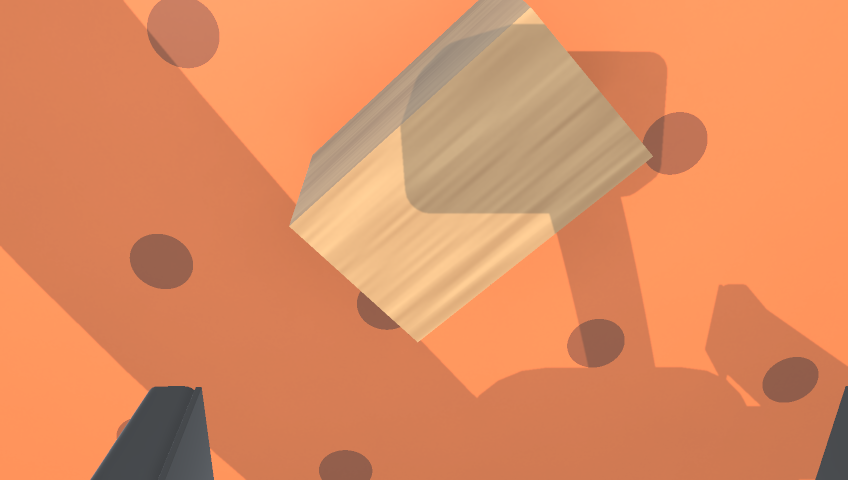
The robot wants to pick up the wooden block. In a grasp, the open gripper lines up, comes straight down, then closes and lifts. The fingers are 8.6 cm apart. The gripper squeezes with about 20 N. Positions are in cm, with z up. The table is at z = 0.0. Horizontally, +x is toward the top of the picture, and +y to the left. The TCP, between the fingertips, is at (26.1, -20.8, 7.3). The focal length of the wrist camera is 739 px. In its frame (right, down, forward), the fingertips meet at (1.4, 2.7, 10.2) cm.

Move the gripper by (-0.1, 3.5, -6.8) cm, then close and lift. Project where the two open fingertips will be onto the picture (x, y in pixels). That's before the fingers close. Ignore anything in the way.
(122, 237) and (513, 239)

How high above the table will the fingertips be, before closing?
0.5 cm

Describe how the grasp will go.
A finger catches its edge, and pushes it aside.

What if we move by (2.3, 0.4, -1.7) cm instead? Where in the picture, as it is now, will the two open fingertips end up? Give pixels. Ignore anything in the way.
(187, 234) and (776, 238)

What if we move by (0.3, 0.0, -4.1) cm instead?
(258, 277) and (719, 279)
